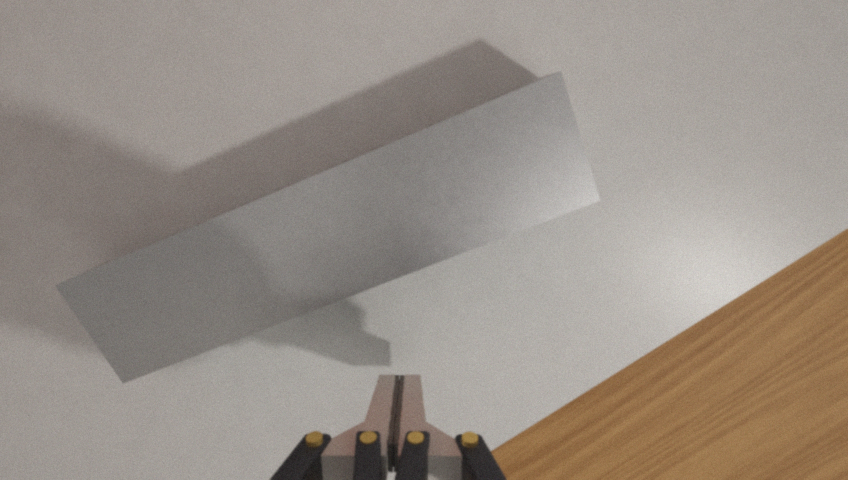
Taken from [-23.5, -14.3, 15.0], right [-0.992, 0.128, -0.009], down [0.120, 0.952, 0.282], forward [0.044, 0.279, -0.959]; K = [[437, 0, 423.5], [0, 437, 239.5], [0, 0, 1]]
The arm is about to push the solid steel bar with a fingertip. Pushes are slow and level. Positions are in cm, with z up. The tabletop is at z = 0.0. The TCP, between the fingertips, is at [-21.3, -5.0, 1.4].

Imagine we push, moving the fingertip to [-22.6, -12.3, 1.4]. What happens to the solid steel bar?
It slides, and turns counterclockwise by about 20° (seen from above).

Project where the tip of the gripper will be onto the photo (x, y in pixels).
[406, 184]

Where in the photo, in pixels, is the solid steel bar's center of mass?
[326, 233]

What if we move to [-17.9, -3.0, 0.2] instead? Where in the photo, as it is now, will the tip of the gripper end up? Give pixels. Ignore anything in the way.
[323, 420]
